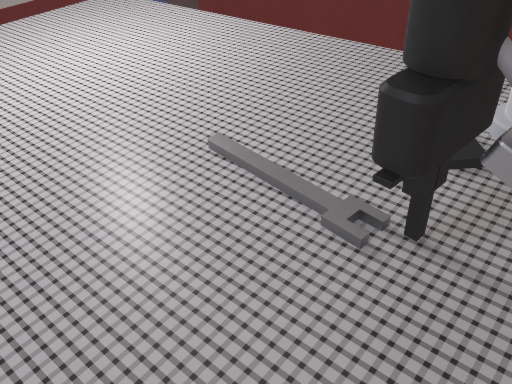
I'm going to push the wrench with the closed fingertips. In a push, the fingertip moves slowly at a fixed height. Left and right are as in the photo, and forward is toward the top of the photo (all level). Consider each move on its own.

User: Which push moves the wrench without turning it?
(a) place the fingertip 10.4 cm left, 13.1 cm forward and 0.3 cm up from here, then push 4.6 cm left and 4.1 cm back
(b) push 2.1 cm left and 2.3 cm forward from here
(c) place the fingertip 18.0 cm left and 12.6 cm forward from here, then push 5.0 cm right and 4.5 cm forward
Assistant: (b)

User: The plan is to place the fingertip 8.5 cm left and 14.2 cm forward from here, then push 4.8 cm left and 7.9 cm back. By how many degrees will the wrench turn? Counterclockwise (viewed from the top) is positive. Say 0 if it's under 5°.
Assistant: 23

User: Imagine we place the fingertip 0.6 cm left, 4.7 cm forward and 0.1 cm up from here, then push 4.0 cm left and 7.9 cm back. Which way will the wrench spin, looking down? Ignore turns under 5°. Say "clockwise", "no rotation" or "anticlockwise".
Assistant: clockwise

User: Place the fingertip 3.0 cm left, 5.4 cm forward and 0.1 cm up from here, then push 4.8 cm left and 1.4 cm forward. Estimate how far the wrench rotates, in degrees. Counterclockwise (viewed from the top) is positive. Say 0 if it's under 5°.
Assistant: 0

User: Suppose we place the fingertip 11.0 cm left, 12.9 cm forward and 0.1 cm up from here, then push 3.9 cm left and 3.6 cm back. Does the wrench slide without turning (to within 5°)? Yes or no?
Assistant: No

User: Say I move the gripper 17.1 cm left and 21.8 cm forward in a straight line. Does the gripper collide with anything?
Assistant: Yes.

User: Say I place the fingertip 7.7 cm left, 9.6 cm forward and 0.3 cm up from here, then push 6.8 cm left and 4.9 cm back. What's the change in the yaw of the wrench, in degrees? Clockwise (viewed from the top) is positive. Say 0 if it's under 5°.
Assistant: 28

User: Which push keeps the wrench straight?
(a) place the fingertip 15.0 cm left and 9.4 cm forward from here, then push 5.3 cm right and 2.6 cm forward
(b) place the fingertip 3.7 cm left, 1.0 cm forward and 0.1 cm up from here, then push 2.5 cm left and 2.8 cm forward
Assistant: (b)

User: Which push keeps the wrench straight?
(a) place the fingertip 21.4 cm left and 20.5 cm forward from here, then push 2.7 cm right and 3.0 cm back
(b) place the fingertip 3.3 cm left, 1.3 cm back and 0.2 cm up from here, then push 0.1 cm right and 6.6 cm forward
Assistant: (a)

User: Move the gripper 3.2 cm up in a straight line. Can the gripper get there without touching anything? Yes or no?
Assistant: Yes
